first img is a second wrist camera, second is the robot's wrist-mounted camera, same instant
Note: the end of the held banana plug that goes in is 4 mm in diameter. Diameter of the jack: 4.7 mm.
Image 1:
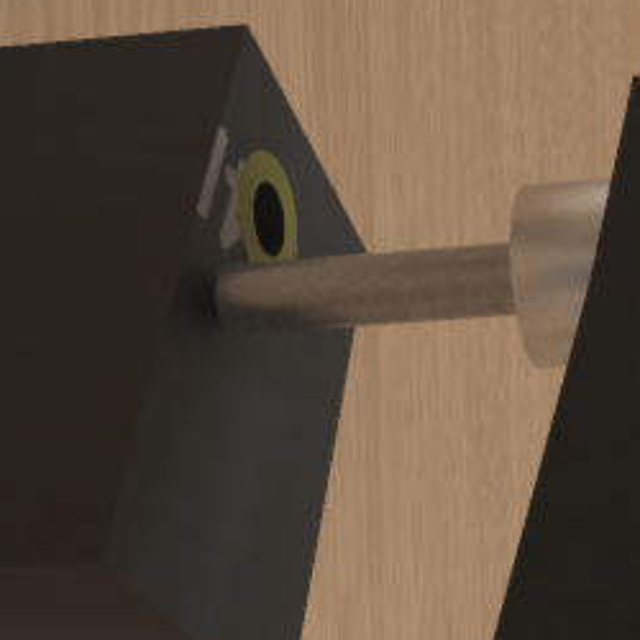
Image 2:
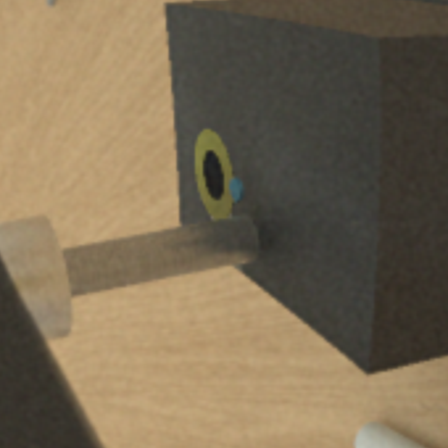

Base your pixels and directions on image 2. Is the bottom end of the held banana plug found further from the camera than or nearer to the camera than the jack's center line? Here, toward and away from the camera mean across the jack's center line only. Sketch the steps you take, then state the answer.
Image 2: leading end at (254, 236), jack at (213, 175)
Image 1: leading end at (222, 300), jack at (269, 219)
Let g be the gap along the axis, d the offset away from image 2's camera, and s the offset downward in image 2
s ≈ 5.9 mm
In image 2 it looks -2.7 mm out along the axis: 0.92 g + 0.4 d - 0.02 s = -2.7
In image 1 it looks 4.3 mm across the axis (down is positive): -0.93 d - 0.36 s = 4.3
Solving: g = 0.2 mm, d = -6.9 mm
Answer: nearer
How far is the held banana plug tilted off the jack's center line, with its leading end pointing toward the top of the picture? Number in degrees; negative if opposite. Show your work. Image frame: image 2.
Leading end at (254, 236)
20 mm back along its center line: (29, 280)
If it were straight, that would be at (29, 275)
The difference has a component of 5.0 px toward the bottom of the picture
At about 12.56 px/mm, that's 5.0 / 12.56 = 0.4 mm
Its back end leans asin(0.4 / 20) = 1° that way, so its leading end points toward the top of the picture
Answer: 1
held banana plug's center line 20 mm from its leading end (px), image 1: (569, 274)
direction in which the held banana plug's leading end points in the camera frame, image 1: [-0.99, 0.07, 0.14]
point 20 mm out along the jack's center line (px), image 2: (4, 207)
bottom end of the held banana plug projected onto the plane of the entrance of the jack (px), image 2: (256, 236)
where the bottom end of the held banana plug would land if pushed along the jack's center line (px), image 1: (219, 301)
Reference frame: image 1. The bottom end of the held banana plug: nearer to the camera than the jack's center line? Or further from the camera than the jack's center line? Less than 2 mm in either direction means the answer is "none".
nearer
